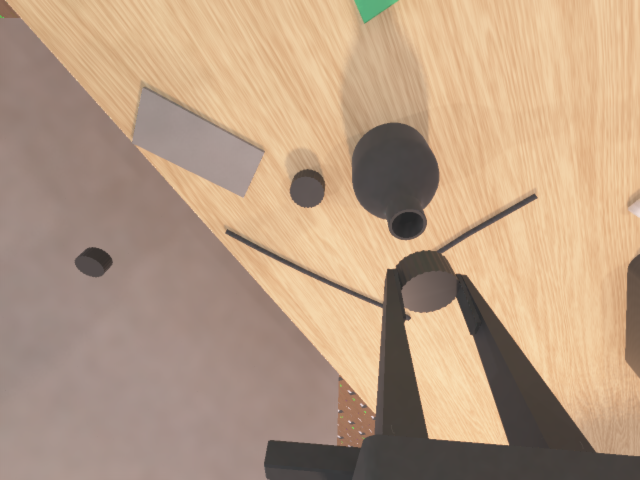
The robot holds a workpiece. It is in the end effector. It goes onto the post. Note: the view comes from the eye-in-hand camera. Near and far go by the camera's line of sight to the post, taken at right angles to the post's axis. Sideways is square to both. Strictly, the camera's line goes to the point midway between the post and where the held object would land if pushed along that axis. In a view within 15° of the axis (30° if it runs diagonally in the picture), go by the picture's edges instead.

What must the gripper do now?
Tilt the workpiece's tail end 5 deg to the left and 3 deg toward the viewer, pivoting on its leading end. Shift the workpiece 9 mm toward the viewer. Then push it straight on.
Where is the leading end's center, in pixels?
(420, 271)
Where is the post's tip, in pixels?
(407, 225)
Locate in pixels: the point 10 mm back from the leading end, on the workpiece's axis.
(427, 287)
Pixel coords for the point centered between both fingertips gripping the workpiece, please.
(424, 276)
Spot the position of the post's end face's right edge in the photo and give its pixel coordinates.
(426, 220)
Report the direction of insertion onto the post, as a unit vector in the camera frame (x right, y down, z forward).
[0.05, -0.59, 0.81]
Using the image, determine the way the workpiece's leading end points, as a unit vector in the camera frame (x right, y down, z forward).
[-0.05, -0.60, 0.80]
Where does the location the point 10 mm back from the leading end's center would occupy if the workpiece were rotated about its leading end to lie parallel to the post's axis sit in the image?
(425, 287)
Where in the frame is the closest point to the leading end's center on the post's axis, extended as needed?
(416, 256)
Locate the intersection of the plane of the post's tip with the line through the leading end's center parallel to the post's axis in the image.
(411, 239)
